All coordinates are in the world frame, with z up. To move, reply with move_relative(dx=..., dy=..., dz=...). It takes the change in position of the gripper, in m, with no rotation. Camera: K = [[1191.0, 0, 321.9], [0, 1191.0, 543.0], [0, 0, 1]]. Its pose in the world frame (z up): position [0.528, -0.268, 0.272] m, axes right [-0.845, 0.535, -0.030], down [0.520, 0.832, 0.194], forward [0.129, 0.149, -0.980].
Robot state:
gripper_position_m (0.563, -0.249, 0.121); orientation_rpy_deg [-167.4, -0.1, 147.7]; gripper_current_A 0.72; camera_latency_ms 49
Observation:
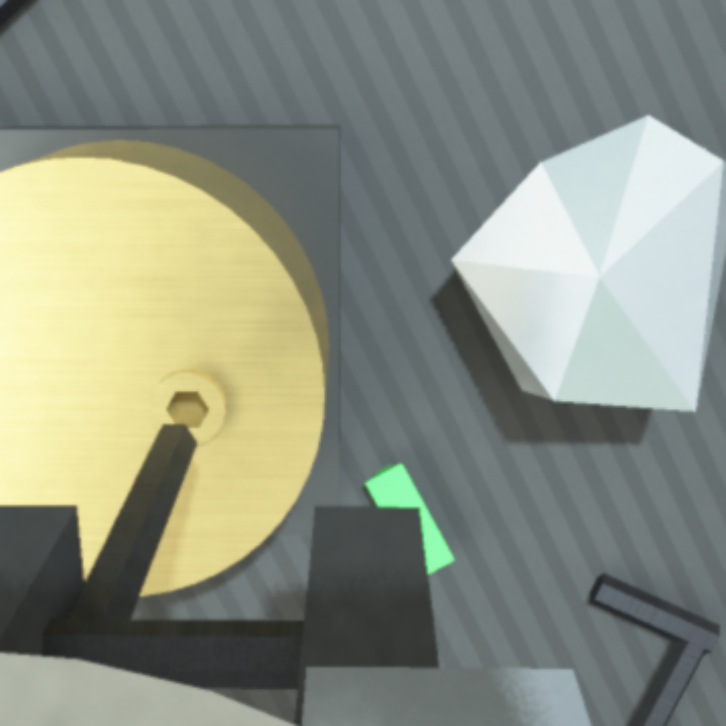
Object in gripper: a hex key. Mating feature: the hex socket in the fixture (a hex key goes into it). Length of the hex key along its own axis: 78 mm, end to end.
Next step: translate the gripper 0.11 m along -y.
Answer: move_relative(dx=0.000, dy=-0.110, dz=0.000)

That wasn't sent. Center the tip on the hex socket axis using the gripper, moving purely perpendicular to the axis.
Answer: move_relative(dx=0.001, dy=0.000, dz=0.000)
